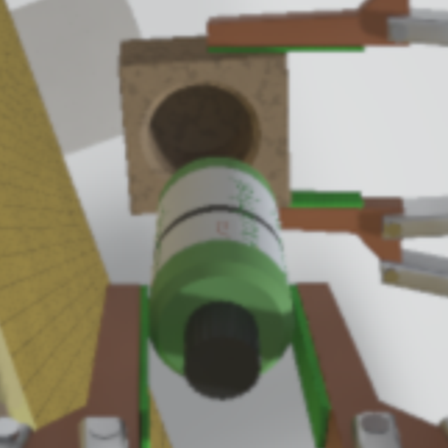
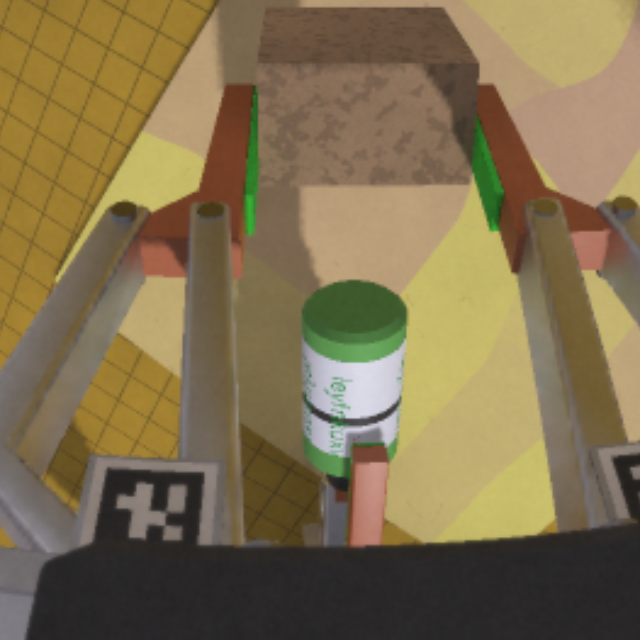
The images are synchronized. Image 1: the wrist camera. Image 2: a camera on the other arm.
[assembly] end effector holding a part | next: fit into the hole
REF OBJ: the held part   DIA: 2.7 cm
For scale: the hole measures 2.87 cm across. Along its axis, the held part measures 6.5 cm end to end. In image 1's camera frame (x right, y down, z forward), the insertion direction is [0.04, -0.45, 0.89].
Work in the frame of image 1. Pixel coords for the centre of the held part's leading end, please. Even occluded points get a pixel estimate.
[216, 208]

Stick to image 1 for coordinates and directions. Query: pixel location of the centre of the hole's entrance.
[201, 136]

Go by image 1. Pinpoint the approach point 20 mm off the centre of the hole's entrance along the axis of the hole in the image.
[204, 164]

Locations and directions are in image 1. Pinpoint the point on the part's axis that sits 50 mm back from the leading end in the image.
[221, 323]

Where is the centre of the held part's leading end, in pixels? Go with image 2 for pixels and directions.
[355, 305]

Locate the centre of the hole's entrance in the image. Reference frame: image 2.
[356, 141]

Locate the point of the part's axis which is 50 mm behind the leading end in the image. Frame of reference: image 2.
[350, 442]

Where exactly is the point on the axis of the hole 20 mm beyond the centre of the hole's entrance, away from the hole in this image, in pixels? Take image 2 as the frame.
[353, 217]

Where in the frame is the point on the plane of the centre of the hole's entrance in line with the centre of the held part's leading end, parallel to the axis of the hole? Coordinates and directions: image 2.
[360, 144]

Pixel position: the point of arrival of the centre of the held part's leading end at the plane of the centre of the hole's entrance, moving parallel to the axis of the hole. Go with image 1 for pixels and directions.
[206, 139]

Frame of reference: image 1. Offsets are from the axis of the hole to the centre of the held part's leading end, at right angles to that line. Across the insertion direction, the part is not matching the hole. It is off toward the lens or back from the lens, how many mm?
Back from the lens, 1.1 mm.

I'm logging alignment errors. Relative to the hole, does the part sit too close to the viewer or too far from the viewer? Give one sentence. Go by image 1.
It sits too far from the viewer.

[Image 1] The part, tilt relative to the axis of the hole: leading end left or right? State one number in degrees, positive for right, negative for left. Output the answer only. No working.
3
